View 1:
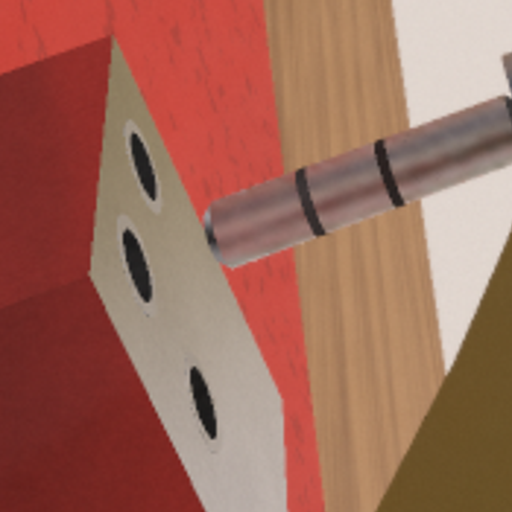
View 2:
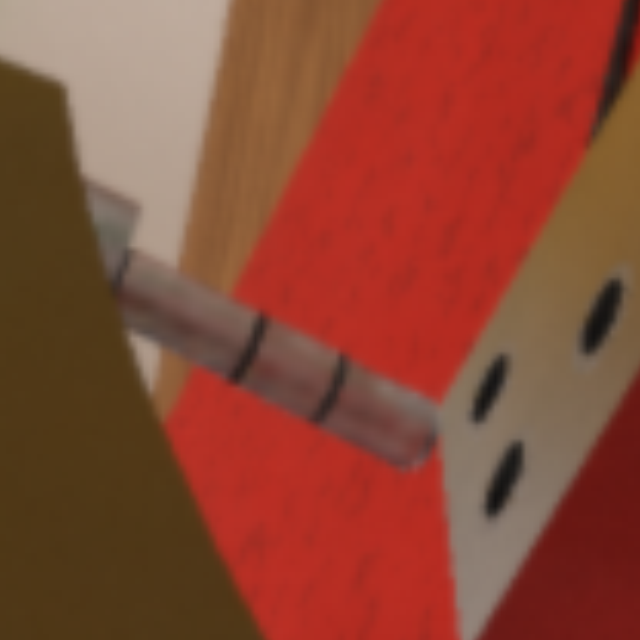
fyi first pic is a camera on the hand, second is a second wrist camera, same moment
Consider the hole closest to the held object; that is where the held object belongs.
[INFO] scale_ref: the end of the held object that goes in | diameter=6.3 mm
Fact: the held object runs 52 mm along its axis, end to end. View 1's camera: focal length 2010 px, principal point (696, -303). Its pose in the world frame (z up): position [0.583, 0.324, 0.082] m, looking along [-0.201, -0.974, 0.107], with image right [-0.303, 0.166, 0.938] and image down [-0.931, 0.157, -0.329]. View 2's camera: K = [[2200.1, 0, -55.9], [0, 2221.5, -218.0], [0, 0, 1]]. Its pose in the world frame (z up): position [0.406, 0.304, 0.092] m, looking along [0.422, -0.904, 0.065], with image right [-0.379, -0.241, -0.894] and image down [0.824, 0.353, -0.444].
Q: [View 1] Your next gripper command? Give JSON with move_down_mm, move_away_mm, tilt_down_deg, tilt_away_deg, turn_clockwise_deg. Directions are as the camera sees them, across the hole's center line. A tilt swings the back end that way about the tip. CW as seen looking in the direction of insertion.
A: {"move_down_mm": -0.1, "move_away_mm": 0.1, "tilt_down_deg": 0, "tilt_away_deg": 0, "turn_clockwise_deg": 0}
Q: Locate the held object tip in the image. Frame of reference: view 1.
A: (212, 238)
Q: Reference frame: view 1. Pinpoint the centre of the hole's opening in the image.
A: (137, 265)
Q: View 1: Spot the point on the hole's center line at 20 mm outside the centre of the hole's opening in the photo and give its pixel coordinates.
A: (348, 187)
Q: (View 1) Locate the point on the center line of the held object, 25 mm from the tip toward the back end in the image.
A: (473, 142)
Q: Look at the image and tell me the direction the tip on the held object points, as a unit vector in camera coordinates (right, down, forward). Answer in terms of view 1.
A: [-0.94, 0.33, -0.10]
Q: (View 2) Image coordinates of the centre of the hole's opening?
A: (504, 480)
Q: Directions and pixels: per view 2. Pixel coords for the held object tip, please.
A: (428, 441)
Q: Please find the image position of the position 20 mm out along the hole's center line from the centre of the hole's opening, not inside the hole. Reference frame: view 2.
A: (288, 368)
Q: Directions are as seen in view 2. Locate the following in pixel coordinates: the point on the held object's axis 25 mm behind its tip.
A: (160, 303)
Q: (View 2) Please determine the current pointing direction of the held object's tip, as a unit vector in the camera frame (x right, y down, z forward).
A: [0.89, 0.44, -0.06]
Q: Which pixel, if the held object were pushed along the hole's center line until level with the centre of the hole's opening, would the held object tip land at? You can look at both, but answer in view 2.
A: (505, 480)
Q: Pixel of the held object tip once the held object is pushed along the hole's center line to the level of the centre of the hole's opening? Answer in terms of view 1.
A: (137, 266)
